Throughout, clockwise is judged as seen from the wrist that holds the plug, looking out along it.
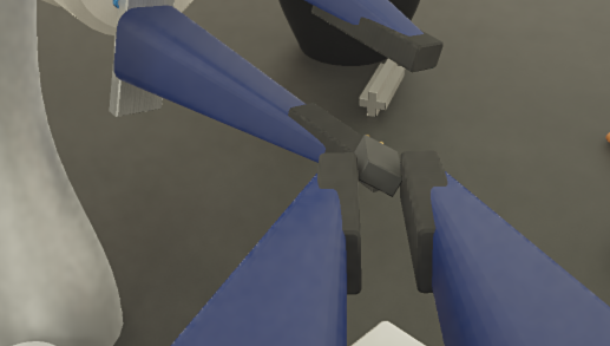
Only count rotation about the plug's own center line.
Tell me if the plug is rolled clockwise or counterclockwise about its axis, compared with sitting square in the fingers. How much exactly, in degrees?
Clockwise, 30°
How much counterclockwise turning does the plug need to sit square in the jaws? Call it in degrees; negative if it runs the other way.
30
